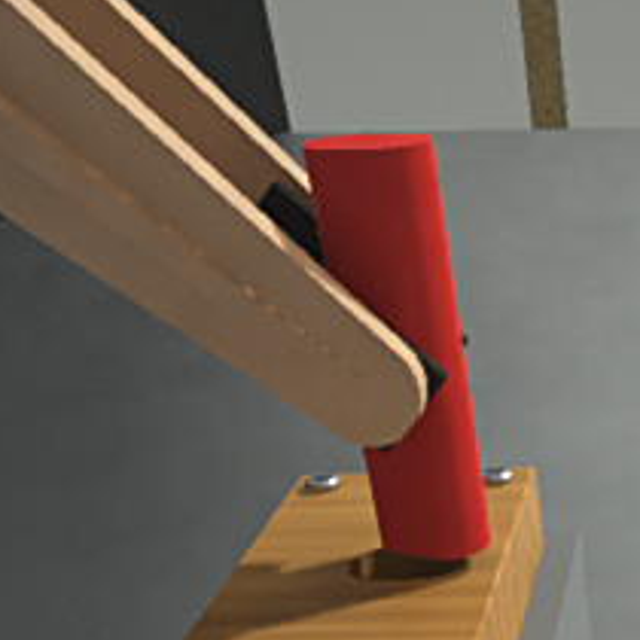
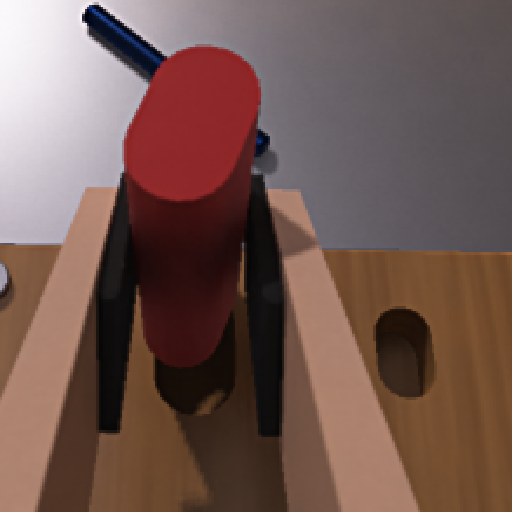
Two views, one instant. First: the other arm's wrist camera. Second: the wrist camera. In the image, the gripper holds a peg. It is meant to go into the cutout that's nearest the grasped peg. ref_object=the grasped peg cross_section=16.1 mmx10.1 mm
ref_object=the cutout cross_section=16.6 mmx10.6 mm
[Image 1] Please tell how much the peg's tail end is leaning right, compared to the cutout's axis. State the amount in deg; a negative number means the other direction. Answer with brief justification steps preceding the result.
Tip at [436, 540]
50 mm back along its center line: [368, 152]
If it were straight, that would be at [368, 152]
The difference has a component of 0.0 px right
At about 8.69 px/mm, that's 0.0 / 8.69 = 0.0 mm
Its tail end leans asin(0.0 / 50) = 0° that way
Answer: 0
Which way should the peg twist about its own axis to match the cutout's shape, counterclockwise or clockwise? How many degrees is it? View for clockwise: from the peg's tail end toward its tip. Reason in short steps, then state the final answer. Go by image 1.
Across its tip, its midline runs from [388, 532] to [485, 547]
Matched to the cutout, that would run from [380, 542] to [492, 538]
So it's rolled about 22° clockwise
Answer: 22 deg counterclockwise
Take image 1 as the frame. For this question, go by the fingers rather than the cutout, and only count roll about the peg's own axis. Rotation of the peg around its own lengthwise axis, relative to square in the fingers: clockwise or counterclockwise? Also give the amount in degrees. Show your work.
Across its tip, its midline runs from [388, 532] to [485, 547]
Square in the fingers, that would run from [380, 542] to [492, 538]
So it's rolled about 22° clockwise
Answer: 22 deg clockwise
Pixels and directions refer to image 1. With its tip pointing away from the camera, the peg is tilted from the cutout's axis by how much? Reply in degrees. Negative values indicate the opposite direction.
0
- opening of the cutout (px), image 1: [407, 562]
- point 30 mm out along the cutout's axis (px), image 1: [366, 350]
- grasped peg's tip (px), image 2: [191, 305]
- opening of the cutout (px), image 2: [194, 348]
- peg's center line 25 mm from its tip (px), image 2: [191, 232]
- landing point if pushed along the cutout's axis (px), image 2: [190, 313]
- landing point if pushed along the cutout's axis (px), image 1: [439, 559]
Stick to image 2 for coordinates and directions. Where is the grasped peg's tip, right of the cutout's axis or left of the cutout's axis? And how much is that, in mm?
0.6 mm left
